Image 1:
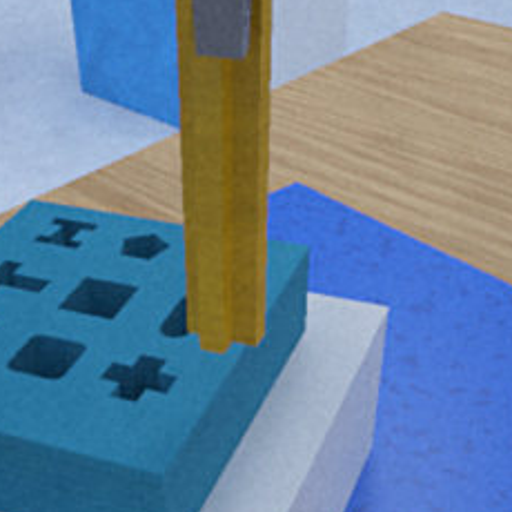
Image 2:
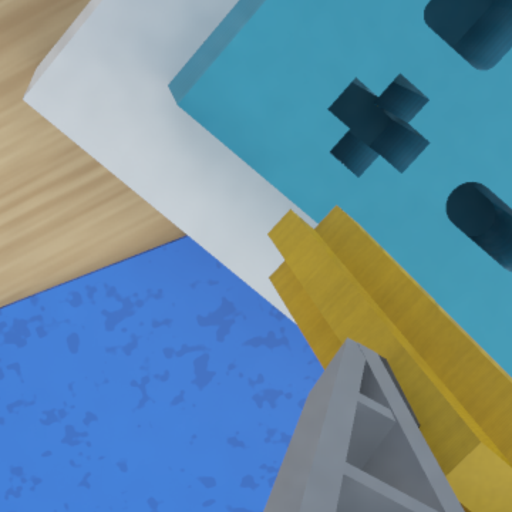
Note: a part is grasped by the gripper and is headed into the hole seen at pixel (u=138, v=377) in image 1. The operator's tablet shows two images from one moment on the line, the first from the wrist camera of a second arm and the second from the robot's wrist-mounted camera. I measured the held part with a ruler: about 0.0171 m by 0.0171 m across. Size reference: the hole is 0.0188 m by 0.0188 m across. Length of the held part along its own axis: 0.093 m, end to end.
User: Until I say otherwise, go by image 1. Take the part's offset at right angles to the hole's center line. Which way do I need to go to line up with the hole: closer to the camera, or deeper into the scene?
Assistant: Deeper into the scene.

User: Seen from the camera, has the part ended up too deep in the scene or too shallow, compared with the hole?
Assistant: Too shallow

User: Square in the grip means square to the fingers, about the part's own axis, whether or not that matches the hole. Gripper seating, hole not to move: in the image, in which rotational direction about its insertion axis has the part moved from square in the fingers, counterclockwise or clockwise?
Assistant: Clockwise

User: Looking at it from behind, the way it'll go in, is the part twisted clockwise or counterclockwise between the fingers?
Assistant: clockwise

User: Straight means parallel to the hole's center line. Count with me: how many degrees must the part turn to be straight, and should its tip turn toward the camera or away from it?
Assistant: 3 degrees, away from the camera.

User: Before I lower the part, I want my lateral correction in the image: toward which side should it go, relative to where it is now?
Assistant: The left.

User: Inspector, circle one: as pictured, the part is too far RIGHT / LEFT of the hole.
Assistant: Right

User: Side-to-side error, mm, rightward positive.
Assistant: 22.0 mm
